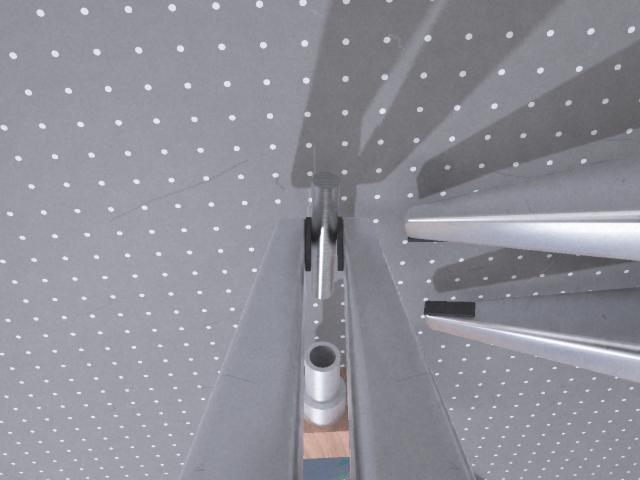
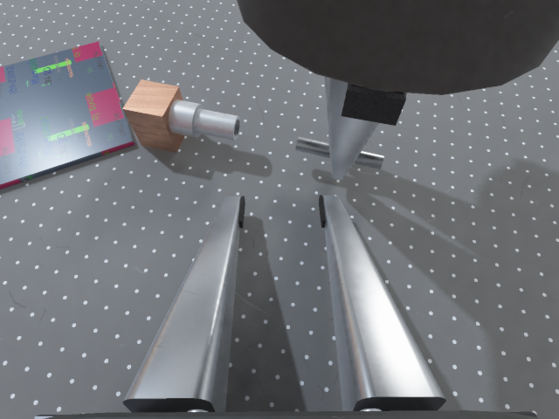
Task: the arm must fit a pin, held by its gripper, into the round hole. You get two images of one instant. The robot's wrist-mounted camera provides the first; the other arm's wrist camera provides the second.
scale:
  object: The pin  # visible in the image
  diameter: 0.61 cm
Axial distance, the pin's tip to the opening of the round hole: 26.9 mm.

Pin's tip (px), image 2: (297, 143)
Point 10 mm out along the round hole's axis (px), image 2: (259, 132)
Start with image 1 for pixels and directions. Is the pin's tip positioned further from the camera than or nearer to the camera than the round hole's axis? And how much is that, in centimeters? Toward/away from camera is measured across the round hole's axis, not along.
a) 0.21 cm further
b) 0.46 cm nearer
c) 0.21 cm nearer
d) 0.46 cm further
a
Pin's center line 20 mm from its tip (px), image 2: (342, 153)
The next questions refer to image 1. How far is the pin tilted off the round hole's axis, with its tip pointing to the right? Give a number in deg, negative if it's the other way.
-1
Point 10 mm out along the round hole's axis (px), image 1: (322, 335)
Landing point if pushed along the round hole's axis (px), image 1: (322, 350)
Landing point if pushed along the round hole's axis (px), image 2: (237, 131)
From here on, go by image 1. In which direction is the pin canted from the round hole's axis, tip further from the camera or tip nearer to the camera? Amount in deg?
0 deg
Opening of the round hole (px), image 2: (237, 128)
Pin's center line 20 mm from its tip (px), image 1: (324, 235)
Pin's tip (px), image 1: (322, 290)
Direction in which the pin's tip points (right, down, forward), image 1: [-0.02, 0.72, 0.70]
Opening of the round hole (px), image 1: (322, 356)
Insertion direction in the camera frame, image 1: [0.00, 0.71, 0.70]
